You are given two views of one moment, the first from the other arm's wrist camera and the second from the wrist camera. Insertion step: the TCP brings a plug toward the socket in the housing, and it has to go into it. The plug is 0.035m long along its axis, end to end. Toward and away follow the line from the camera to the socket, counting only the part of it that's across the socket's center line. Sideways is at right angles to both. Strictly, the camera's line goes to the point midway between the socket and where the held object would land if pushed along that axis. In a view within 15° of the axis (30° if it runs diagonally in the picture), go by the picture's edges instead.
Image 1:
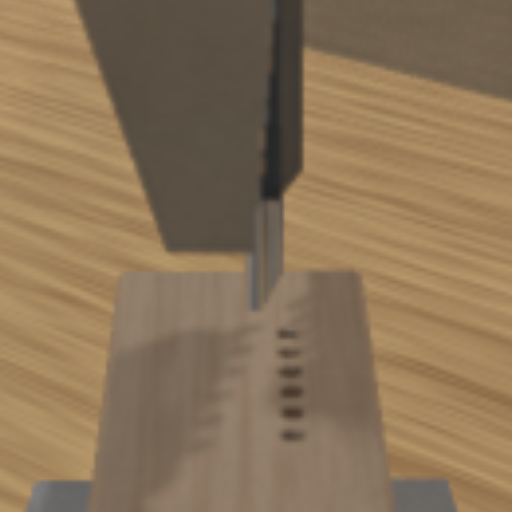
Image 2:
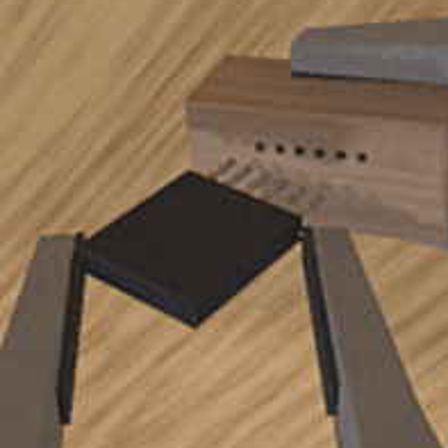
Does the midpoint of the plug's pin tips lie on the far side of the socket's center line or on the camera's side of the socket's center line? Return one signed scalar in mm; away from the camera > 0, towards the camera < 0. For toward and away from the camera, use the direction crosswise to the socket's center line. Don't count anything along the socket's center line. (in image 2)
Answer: 4
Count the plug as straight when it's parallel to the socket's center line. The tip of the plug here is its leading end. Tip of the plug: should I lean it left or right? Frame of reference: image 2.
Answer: Left.
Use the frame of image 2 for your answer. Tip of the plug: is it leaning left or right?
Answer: Right.
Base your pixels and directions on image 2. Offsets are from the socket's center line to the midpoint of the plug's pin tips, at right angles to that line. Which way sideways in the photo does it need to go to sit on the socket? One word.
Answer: right
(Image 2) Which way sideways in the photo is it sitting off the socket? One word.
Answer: left
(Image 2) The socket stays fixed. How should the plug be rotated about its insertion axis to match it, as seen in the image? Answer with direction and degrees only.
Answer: counterclockwise 6 degrees
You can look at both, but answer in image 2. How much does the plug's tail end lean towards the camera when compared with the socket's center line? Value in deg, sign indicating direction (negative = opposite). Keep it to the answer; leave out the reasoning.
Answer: -9
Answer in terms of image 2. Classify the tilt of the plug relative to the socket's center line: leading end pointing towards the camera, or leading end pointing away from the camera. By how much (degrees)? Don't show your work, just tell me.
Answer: 9 degrees towards
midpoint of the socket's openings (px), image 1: x=290, y=381
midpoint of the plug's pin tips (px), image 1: x=265, y=291
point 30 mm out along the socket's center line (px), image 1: x=293, y=17
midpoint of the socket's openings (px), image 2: x=309, y=153
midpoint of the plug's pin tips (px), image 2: x=276, y=179
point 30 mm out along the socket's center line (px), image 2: x=244, y=251
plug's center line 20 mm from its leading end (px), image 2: x=198, y=237
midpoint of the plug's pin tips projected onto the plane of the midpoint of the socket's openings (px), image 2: x=288, y=161
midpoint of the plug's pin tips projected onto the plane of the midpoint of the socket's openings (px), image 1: x=265, y=359
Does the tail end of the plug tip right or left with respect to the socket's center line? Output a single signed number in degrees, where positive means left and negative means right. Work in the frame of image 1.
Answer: 0
